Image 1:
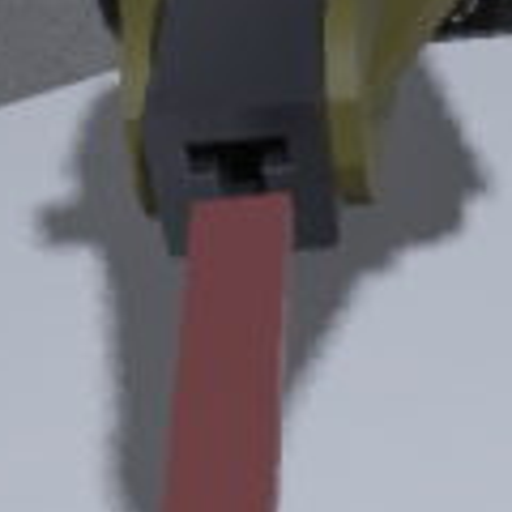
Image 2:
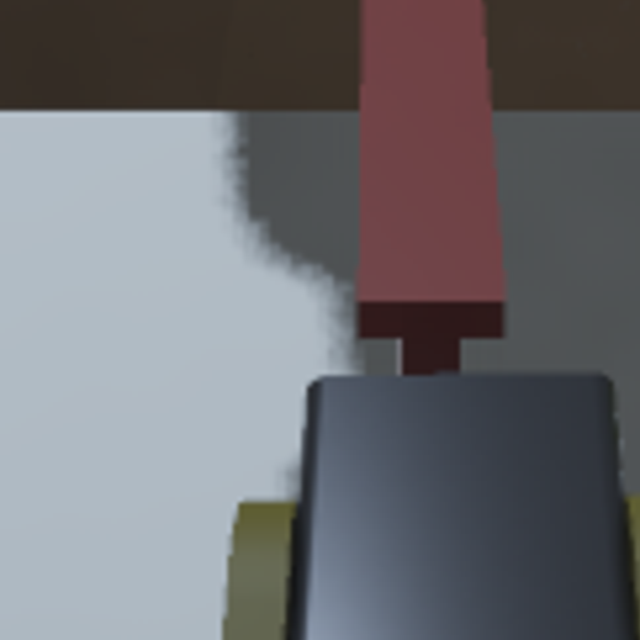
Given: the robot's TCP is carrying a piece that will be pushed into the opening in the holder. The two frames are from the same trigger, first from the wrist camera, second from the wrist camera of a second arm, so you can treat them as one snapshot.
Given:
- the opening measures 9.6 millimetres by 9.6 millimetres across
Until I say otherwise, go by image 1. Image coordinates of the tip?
(248, 234)

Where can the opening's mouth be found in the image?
(241, 183)

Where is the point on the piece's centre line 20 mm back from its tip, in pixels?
(237, 393)

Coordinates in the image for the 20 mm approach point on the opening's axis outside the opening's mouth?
(223, 324)

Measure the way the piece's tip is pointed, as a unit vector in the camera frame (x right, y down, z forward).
[0.06, -0.78, 0.62]

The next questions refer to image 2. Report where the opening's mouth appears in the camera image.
(461, 491)

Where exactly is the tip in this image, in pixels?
(431, 362)

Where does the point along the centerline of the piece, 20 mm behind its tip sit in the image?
(425, 186)

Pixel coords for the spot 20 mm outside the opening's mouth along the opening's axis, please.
(459, 282)

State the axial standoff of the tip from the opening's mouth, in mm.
10

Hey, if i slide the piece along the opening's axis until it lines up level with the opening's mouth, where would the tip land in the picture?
(430, 470)

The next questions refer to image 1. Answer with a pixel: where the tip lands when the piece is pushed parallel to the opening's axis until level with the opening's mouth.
(256, 168)

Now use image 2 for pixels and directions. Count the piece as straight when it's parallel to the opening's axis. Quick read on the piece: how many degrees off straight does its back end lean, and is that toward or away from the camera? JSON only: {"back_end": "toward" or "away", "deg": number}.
{"back_end": "away", "deg": 2}

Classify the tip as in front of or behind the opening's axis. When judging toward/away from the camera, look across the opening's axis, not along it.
in front

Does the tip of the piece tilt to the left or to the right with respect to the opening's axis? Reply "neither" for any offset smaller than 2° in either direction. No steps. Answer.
neither
